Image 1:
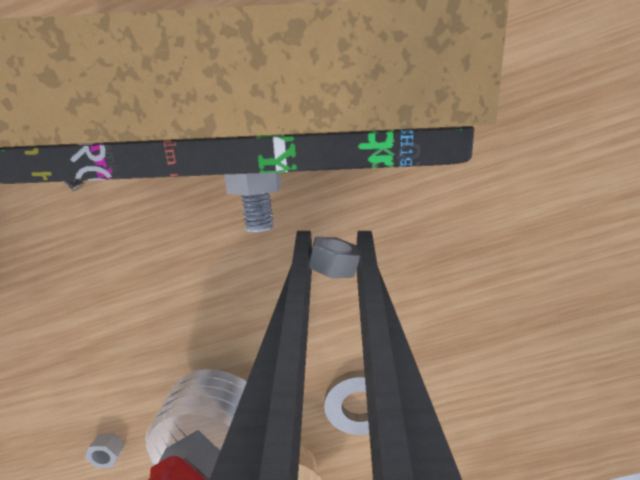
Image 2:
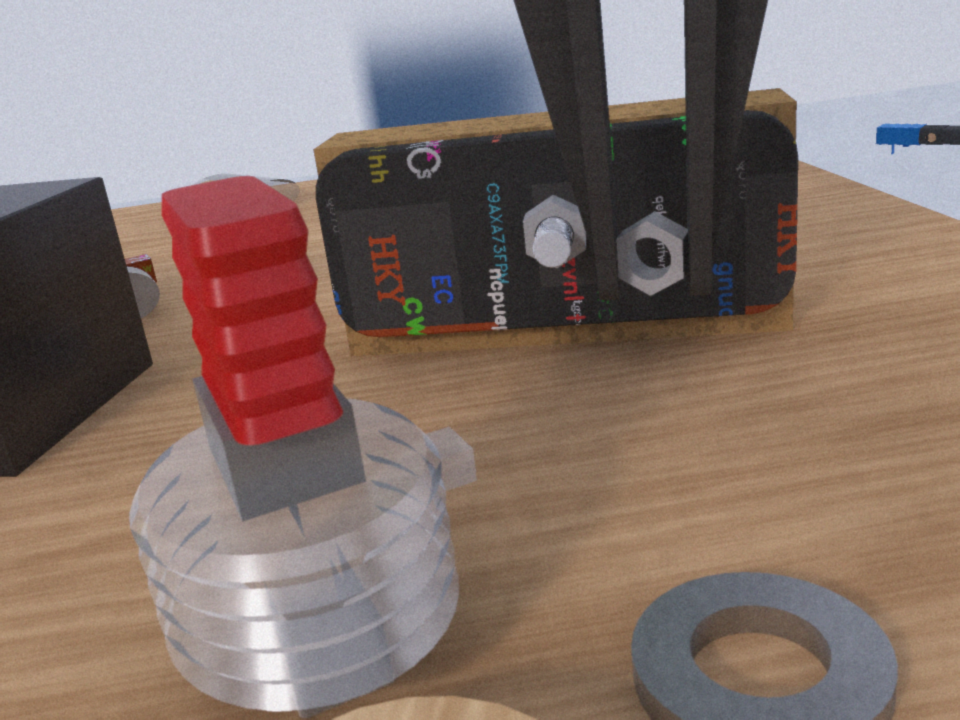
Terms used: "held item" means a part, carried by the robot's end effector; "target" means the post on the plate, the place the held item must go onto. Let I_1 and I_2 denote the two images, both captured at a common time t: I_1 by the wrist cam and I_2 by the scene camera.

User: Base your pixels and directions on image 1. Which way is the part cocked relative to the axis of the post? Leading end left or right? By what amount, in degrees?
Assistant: 15.3° right
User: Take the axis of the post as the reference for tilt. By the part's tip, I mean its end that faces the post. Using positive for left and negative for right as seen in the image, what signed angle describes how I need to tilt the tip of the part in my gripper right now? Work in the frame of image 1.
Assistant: 15.3°
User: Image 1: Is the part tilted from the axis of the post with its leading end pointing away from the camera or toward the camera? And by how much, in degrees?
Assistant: 2.4° toward
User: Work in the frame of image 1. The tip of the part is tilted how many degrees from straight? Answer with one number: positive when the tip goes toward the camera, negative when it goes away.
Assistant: +2.4°
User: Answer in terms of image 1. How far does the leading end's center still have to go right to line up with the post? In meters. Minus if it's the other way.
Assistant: -0.0259
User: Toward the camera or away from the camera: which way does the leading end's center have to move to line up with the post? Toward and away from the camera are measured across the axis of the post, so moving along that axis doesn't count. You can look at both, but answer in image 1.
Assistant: Away
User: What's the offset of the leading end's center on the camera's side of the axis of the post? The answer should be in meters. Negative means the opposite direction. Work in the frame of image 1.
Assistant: 0.0036
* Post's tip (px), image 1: (259, 227)
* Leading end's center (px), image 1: (336, 245)
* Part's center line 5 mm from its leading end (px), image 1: (333, 258)
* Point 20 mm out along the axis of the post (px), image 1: (265, 280)
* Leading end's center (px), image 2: (656, 248)
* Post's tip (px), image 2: (551, 249)
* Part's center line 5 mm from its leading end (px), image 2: (652, 254)
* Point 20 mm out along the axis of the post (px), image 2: (547, 274)
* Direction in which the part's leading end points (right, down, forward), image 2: [0.39, -0.41, 0.82]
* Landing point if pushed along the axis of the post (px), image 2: (655, 239)
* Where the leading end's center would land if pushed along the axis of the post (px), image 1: (336, 225)
